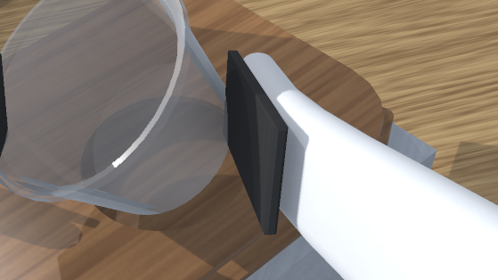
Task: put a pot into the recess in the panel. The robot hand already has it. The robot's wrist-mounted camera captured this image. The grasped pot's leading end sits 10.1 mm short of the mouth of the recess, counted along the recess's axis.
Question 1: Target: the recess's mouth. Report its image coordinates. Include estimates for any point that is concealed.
(163,156)
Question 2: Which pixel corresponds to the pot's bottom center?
(157,134)
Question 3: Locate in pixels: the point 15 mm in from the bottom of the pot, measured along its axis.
(116,104)
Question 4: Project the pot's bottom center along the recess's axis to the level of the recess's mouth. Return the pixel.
(164,164)
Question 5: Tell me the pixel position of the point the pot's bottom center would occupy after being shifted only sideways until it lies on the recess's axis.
(157,125)
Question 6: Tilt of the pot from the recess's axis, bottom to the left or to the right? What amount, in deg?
26° right
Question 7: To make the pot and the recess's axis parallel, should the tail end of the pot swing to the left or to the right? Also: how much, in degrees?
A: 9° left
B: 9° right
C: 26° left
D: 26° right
D
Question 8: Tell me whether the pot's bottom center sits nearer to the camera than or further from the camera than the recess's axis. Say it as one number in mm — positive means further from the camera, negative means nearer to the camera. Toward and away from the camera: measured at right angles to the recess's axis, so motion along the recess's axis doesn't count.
-2
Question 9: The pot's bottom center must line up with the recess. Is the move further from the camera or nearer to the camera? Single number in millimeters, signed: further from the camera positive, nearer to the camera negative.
+2
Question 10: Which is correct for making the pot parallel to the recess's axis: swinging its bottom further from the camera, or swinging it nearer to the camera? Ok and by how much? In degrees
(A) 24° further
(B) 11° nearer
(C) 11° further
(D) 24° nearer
B
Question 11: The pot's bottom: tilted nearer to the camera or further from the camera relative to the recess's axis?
further
